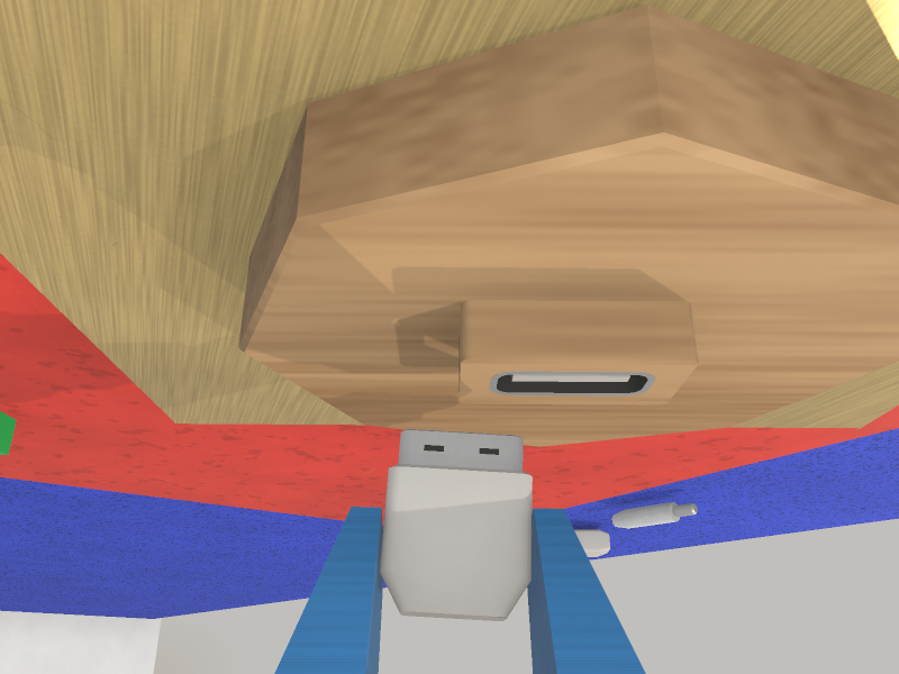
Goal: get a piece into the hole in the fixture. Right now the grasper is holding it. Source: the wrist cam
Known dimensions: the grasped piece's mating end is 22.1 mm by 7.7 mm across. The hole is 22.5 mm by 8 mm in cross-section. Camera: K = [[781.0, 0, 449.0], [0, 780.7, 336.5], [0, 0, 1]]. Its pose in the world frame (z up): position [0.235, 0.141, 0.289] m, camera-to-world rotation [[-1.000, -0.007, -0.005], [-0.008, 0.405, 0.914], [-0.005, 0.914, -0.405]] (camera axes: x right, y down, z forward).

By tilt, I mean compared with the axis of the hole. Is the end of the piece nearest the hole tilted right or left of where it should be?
right

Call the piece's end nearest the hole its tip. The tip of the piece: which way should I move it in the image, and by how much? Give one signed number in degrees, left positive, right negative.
2.8°

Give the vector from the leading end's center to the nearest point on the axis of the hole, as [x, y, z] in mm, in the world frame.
[-16.0, -26.6, 0.0]

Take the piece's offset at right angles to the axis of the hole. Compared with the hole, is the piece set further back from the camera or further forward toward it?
Further back

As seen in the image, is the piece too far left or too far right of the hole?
Too far left

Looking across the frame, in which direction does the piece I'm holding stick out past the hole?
To the left.

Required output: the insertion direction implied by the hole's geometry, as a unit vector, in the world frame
[0.00, 0.00, -1.00]

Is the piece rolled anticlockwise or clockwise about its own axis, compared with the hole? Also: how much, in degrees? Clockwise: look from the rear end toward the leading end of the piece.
clockwise, 0.7°

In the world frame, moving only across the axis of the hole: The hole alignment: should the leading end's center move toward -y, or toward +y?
-y

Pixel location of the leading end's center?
x=461, y=437

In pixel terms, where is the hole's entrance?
x=571, y=383

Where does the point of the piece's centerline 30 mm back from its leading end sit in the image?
x=453, y=611

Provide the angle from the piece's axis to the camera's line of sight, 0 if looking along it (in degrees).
73.1°

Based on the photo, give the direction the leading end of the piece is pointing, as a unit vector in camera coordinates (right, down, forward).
[0.05, -0.91, 0.41]

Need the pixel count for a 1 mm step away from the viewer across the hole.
2.3

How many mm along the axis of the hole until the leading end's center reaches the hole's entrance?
0.7 mm

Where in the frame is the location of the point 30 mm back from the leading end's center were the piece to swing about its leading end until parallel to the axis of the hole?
x=462, y=611

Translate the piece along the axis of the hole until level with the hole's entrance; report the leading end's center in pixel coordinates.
x=461, y=434
